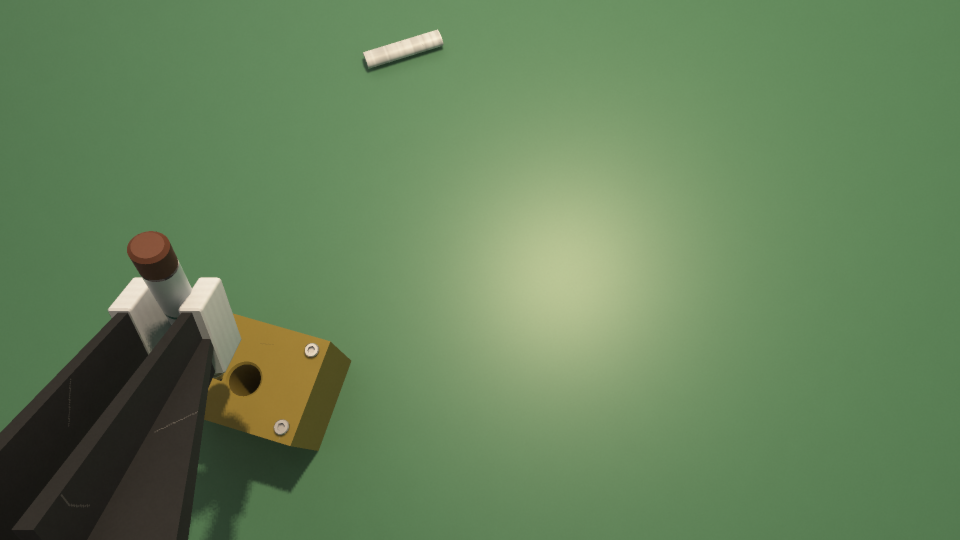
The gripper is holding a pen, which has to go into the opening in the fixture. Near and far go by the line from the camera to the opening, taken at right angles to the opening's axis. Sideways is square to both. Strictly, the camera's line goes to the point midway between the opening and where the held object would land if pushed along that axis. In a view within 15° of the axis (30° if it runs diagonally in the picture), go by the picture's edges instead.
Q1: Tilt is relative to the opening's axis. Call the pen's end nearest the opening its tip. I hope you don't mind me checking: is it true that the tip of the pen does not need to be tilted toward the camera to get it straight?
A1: No
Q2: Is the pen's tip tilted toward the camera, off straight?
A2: No.
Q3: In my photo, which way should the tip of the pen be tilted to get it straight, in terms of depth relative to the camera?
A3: Toward the camera
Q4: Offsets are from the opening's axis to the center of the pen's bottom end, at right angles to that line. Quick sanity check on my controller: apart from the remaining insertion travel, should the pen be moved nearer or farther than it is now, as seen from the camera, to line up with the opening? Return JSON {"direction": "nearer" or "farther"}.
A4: {"direction": "nearer"}
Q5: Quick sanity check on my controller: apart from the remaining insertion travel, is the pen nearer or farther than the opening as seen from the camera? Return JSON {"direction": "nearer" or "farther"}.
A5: {"direction": "farther"}
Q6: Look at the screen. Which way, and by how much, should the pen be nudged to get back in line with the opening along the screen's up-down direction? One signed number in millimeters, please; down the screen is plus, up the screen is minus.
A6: -3.2 mm
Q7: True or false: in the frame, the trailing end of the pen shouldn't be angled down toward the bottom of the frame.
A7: False
